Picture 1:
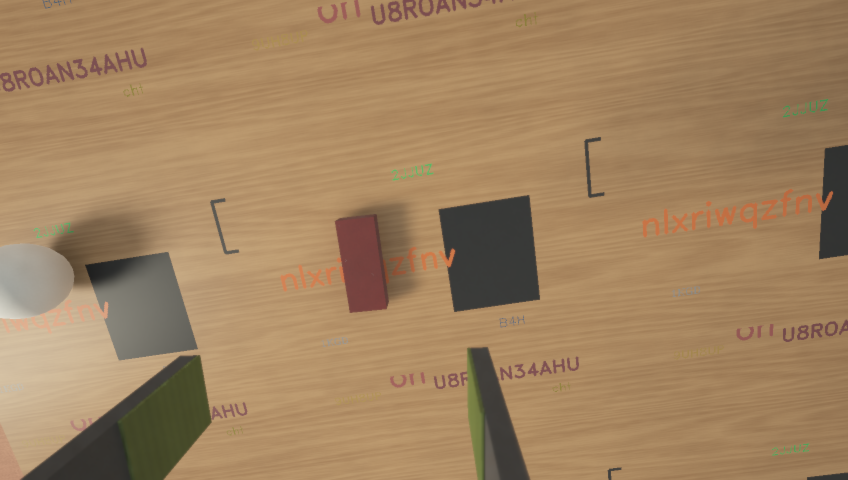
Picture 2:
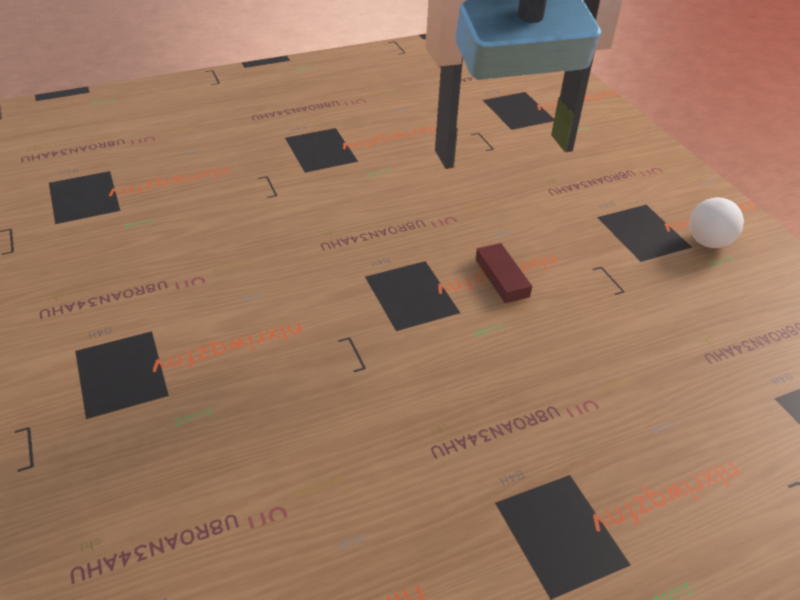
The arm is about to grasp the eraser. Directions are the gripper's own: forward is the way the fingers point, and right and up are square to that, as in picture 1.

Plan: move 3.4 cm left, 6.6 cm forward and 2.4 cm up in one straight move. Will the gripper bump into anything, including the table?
No

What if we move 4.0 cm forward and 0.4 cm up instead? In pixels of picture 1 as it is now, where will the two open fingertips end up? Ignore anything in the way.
(260, 325) and (457, 319)

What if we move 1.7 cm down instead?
(214, 436) and (468, 430)

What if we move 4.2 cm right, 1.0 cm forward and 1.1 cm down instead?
(347, 396) and (587, 390)

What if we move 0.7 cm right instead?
(228, 388) and (490, 381)
